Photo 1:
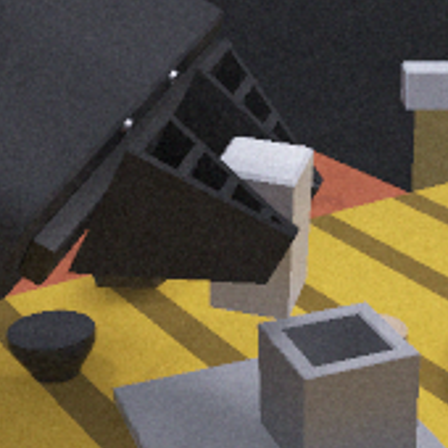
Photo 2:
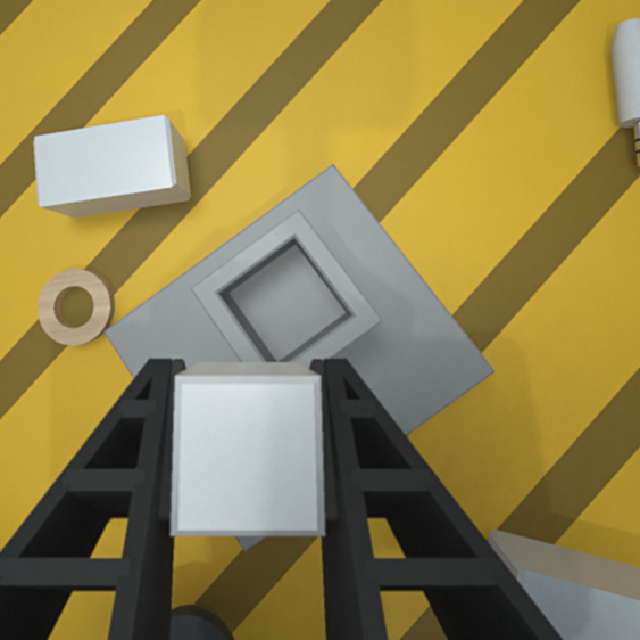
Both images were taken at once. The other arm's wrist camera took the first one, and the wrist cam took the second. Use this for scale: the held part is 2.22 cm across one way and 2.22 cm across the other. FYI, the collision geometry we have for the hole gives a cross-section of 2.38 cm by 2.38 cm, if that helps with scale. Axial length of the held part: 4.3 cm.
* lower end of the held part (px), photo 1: (259,295)
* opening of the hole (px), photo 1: (337,337)
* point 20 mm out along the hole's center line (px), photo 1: (337,271)
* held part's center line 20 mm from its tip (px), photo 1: (261,234)
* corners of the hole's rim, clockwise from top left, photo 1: (281,327), (357,311), (394,348), (314,365)
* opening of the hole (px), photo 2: (284,304)
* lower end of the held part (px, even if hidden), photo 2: (247,411)
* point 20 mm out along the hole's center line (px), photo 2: (280,306)
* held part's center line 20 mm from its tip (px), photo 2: (247,427)
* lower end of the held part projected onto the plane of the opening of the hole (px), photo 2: (250,405)
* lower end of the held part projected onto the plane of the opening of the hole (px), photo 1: (259,315)

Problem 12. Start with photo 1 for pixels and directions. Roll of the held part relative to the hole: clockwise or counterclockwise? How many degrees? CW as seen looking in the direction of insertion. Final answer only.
35° clockwise

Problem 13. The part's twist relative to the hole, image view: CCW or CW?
CW

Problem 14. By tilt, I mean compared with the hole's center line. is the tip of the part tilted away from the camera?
yes

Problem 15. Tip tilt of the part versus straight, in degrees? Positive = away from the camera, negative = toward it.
+7°

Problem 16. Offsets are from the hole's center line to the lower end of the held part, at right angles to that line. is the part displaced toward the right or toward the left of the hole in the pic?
toward the left

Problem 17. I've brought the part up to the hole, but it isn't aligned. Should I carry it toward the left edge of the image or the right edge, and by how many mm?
The right edge, 21.6 mm

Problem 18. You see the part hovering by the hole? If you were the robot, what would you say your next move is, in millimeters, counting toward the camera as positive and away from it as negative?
+13.9 mm

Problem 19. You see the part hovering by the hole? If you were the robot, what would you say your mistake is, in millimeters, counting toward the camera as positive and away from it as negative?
-13.9 mm

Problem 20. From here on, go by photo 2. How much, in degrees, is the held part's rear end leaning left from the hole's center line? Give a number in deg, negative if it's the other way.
-6
